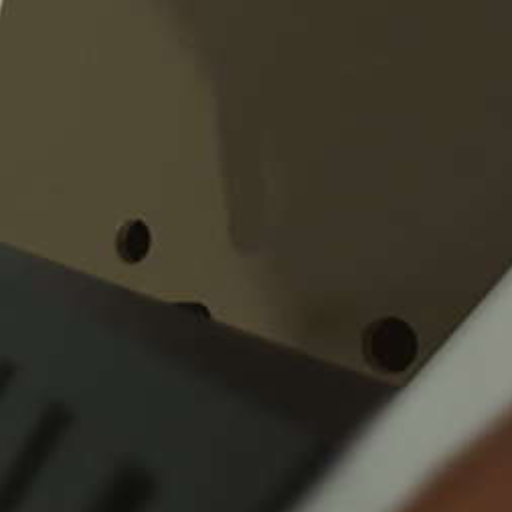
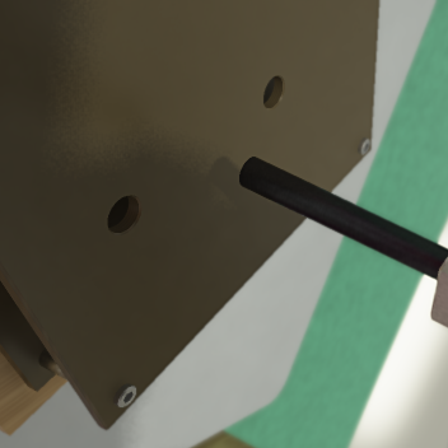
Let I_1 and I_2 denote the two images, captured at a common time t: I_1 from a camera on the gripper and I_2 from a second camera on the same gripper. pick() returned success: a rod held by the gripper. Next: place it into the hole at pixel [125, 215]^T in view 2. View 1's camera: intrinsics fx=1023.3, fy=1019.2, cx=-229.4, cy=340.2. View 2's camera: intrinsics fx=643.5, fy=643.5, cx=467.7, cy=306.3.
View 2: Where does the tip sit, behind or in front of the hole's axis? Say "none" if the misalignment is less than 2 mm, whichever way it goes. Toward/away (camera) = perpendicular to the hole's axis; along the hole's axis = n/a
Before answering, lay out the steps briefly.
View 2: tip at [249, 171], hole at [125, 215]
View 1: tip at [193, 324], hole at [386, 345]
Let g be the gap along the axis, d the offset away from view 2's camera, and s the offset downward in view 2
s ≈ -14.3 mm
In view 2 it looks 11.8 mm out along the axis: 0.81 g + 0.58 d + 0.05 s = 11.8
In view 1 it looks -3.5 mm across the axis (down is positive): -0.99 d - 0.16 s = -3.5
Solving: g = 11.3 mm, d = 5.8 mm
So: behind

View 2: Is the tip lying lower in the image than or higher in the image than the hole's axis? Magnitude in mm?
higher, 14.3 mm
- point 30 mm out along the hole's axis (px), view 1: [192, 354]
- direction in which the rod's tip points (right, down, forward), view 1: [0.88, -0.03, 0.47]
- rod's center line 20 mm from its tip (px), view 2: [360, 225]
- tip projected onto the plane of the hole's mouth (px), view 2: [189, 143]
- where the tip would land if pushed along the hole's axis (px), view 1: [258, 322]

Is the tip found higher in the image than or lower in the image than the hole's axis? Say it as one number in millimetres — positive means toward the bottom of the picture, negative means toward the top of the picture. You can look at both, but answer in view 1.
-3.2

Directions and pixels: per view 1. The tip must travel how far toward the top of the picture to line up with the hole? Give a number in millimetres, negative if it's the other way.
-3.2
